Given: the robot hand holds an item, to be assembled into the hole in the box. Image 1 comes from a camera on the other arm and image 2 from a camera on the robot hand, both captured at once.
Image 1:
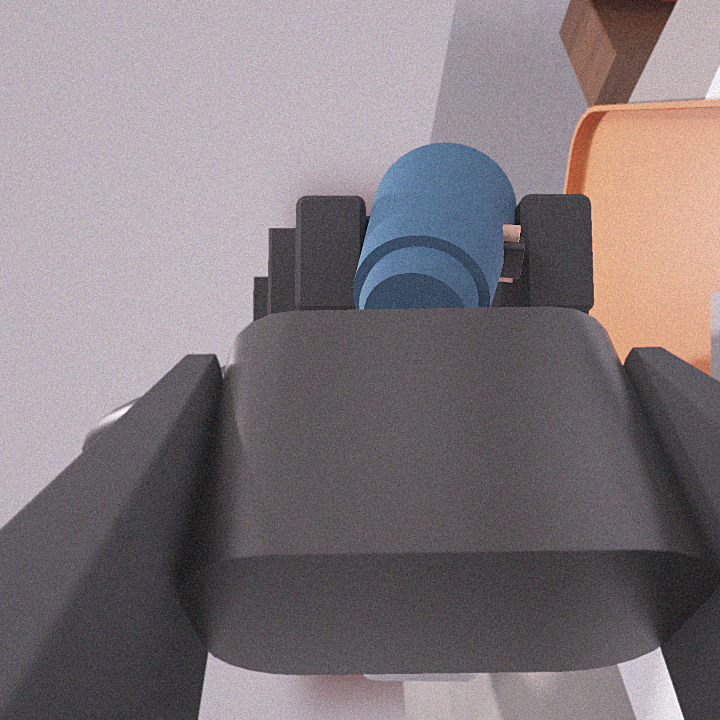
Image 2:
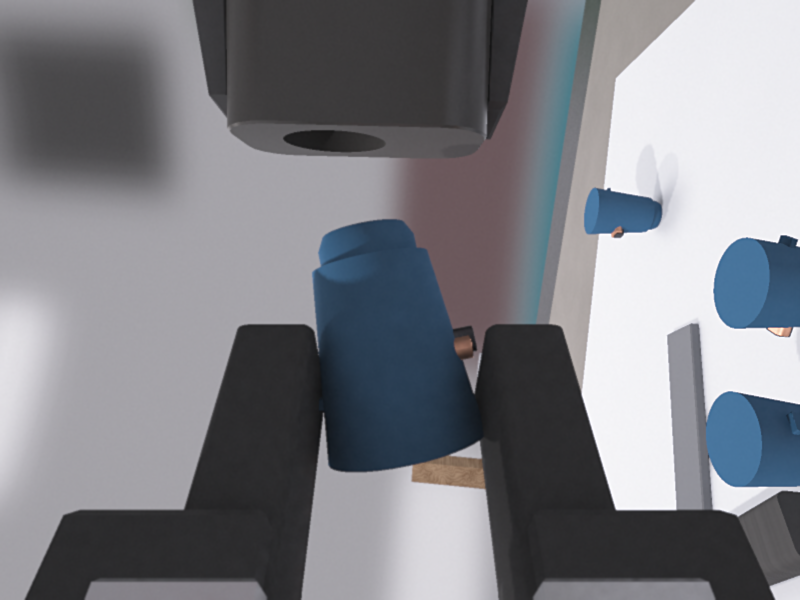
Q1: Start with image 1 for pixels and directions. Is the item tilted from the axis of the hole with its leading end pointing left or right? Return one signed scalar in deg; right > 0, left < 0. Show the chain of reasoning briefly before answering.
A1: Leading end at (414, 319)
30 mm back along its center line: (437, 235)
If it were straight, that would be at (402, 212)
The difference has a component of 34.3 px right
At about 5.41 px/mm, that's 34.3 / 5.41 = 6.3 mm
Its rear end leans asin(6.3 / 30) = 12° that way, so its leading end points left
So: -12
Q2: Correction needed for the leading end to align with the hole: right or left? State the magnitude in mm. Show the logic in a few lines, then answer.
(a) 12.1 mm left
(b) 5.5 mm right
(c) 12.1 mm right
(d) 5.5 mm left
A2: Leading end at (414, 319), hole at (379, 395)
Gap along the axis ≈ 16.2 mm
Pushed straight in, it lands at (423, 402)
Its miss has a component of 43.5 px right
Scale that way ≈ 7.87 px/mm
Offset = 43.5 / 7.87 = 5.5 mm
So: d
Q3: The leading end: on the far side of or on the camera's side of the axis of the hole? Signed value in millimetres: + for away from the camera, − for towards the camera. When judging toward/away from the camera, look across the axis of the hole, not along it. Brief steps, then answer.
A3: Image 1: leading end at (414, 319), hole at (379, 395)
Image 2: leading end at (363, 231), hole at (335, 142)
Let g be the gap along the axis, d the offset away from image 1's camera, and s the offset to the right in image 1
s ≈ 5.5 mm
In image 1 it looks 10.9 mm out along the axis: 0.75 g - 0.66 d + 0.03 s = 10.9
In image 2 it looks 15.4 mm out along the axis: 0.98 g - 0.2 d - 0.01 s = 15.4
Solving: g = 16.2 mm, d = 2.2 mm
So: +2.2
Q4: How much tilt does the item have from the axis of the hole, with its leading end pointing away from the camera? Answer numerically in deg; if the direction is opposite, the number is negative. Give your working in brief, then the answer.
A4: Leading end at (414, 319)
30 mm back along its center line: (437, 235)
If it were straight, that would be at (402, 212)
The difference has a component of 23.2 px away from the camera
At about 4.66 px/mm, that's 23.2 / 4.66 = 5.0 mm
Its rear end leans asin(5.0 / 30) = 10° that way, so its leading end points towards the camera
So: -10
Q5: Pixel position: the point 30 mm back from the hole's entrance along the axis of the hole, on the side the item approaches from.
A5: (373, 256)
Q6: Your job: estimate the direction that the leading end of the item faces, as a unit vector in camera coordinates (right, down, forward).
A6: [-0.22, 0.58, -0.78]
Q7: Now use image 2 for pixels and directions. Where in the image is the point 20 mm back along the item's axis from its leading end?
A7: (385, 337)
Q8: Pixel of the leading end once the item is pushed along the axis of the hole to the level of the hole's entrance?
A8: (365, 141)
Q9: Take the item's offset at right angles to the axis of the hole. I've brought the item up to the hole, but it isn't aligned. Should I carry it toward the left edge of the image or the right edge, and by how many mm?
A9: The left edge, 5.5 mm
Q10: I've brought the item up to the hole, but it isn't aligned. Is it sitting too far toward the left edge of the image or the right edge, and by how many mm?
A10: The right edge, 5.5 mm
